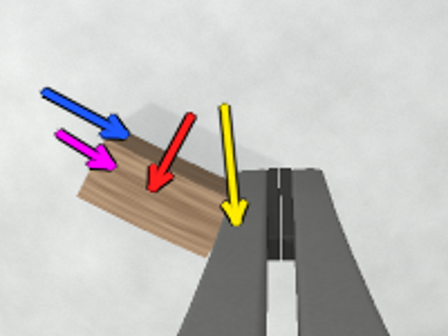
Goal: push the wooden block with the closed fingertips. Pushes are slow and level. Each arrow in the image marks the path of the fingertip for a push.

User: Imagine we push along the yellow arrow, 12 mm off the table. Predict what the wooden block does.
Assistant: It slides, and turns clockwise by about 25° (seen from above).
